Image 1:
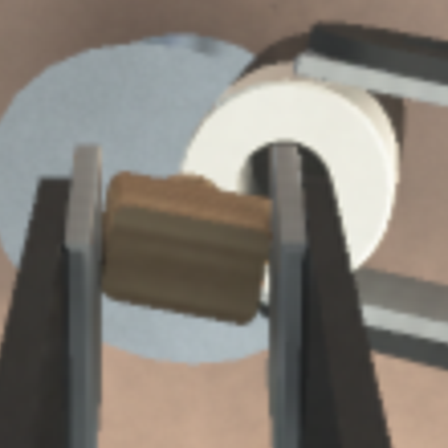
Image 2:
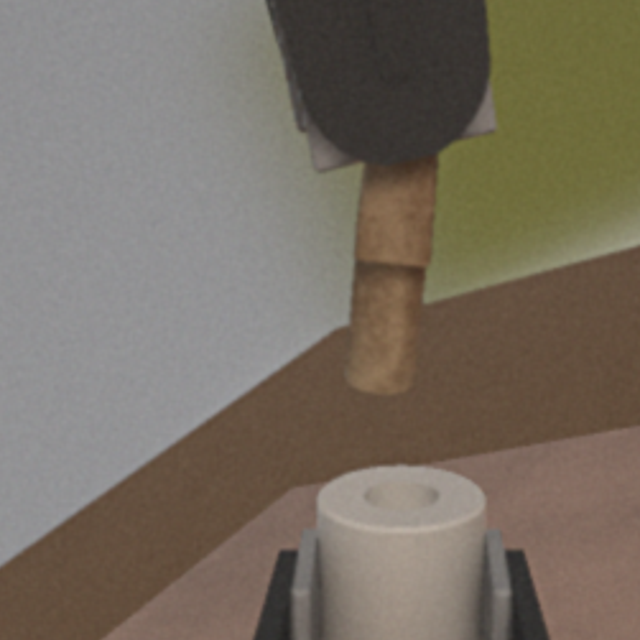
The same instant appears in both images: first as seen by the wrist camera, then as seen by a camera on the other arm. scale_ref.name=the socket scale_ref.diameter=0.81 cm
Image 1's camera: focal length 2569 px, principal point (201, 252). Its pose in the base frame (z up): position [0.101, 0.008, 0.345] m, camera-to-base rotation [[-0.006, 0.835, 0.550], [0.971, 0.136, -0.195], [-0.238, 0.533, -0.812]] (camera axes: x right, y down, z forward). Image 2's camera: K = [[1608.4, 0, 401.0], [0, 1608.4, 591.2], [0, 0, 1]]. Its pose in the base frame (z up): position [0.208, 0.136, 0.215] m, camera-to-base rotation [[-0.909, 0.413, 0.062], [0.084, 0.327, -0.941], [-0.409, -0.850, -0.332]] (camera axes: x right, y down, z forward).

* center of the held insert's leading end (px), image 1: (185, 219)
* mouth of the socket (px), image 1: (284, 188)
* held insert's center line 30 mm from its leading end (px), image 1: (185, 254)
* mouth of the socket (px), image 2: (401, 495)
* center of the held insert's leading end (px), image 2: (379, 380)
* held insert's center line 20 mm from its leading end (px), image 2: (396, 198)
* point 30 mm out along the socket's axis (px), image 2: (401, 212)
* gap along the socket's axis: 10.5 mm
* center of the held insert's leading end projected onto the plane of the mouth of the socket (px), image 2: (379, 471)
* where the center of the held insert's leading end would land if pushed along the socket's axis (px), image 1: (199, 200)

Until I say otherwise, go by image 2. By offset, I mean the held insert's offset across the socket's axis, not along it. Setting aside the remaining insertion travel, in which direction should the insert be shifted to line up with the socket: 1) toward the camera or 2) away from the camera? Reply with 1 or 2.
1

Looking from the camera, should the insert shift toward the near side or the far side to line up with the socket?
Near side

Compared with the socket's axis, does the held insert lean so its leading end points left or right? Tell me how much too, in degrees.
left, 5 degrees

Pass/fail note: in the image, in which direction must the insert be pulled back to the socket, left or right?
Right

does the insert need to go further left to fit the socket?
no

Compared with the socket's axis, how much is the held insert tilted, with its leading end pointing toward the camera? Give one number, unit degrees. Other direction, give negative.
-5
